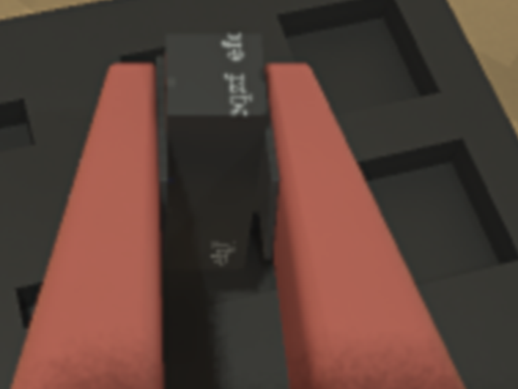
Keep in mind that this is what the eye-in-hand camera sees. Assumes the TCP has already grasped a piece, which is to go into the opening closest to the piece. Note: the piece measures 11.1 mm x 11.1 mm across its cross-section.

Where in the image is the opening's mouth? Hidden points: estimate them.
(239, 256)
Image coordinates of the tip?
(201, 232)
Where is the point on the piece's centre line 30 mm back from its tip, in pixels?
(211, 115)
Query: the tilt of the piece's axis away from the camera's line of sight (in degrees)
27.2°
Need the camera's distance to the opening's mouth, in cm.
18.2 cm
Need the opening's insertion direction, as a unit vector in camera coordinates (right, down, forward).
[-0.03, 0.61, 0.79]
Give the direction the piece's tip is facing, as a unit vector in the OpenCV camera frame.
[0.00, 0.63, 0.77]
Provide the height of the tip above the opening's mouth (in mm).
14 mm
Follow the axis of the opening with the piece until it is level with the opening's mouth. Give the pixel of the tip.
(194, 274)
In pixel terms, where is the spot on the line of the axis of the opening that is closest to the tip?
(249, 213)
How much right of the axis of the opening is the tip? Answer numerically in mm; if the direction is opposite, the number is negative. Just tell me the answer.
-6
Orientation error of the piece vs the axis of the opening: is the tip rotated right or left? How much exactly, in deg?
Right, 1.8°
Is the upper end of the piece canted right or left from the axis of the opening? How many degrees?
Left, 1.8°
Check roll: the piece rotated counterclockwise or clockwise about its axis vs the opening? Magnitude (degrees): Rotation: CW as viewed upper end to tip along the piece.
Clockwise, 14.6°
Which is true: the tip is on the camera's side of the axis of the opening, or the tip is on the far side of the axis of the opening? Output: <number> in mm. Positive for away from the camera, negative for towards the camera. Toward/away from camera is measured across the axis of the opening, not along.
-4
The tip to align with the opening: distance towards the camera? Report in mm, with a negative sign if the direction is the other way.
-4
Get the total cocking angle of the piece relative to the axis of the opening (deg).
2.2°
